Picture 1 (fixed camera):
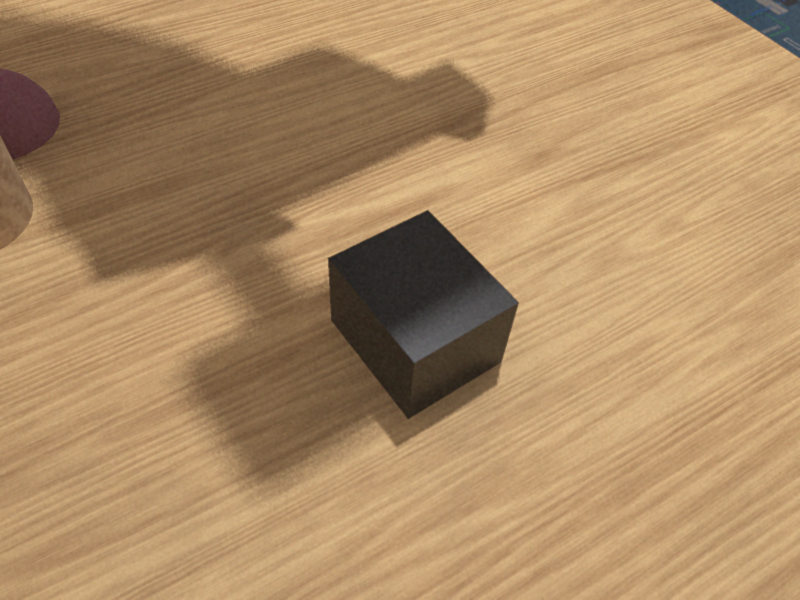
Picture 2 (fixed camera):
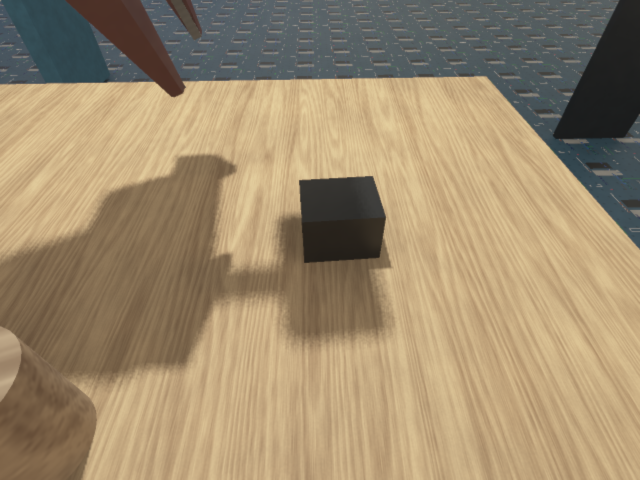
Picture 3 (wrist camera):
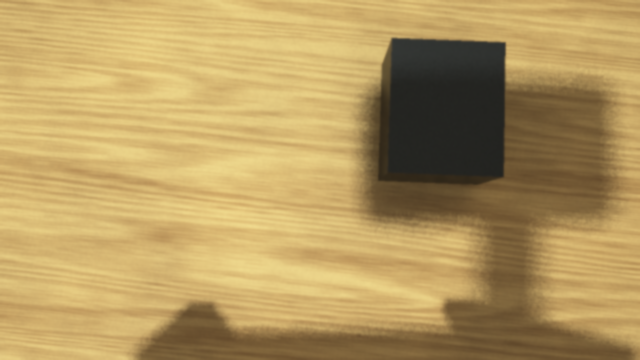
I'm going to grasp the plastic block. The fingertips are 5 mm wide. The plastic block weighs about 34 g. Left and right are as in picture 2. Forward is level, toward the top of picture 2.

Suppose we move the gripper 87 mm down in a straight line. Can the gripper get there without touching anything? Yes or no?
No
